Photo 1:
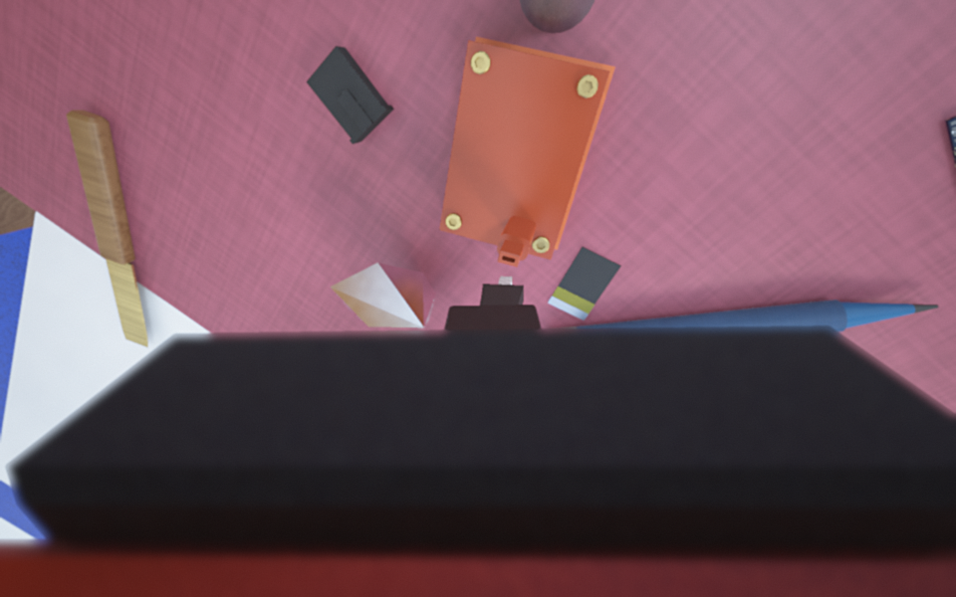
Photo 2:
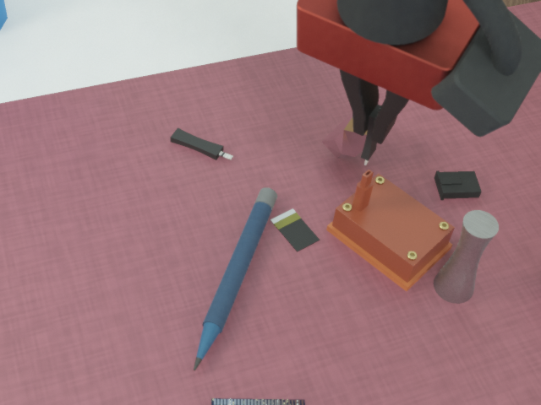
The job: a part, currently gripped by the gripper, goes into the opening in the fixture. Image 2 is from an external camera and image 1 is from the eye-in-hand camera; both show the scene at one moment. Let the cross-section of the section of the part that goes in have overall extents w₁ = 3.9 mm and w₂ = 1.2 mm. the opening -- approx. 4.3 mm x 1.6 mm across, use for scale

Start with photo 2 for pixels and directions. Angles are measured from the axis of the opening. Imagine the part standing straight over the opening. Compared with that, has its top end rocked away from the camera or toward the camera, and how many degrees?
Toward the camera, 4 degrees.
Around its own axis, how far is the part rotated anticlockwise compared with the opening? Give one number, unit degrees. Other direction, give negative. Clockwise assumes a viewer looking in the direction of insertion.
13
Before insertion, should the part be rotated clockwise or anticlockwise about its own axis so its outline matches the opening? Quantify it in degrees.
Clockwise, 13 degrees
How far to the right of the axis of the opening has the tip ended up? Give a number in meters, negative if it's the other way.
-0.0027
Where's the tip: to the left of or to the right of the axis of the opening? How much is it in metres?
Left, 0.0027 m
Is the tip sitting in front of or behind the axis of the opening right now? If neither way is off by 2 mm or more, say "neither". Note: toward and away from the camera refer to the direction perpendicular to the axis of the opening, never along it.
neither
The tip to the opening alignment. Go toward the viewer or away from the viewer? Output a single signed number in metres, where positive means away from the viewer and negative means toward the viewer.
0.0000
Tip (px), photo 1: [506, 278]
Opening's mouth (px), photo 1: [508, 259]
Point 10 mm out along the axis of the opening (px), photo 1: [503, 271]
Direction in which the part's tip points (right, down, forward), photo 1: [0.15, -0.46, 0.88]
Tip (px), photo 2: [366, 163]
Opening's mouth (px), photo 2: [368, 173]
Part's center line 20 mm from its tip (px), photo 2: [370, 143]
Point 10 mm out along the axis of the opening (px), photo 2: [370, 162]
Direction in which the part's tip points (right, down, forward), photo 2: [-0.04, 0.59, 0.81]
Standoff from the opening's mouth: 0.0087 m
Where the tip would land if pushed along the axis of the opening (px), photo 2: [364, 172]
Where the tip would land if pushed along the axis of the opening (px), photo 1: [510, 266]
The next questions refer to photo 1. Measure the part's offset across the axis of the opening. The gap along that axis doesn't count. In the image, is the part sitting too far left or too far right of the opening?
Right
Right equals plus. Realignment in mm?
-1.5 mm
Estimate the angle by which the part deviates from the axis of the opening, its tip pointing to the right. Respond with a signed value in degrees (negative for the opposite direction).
-3
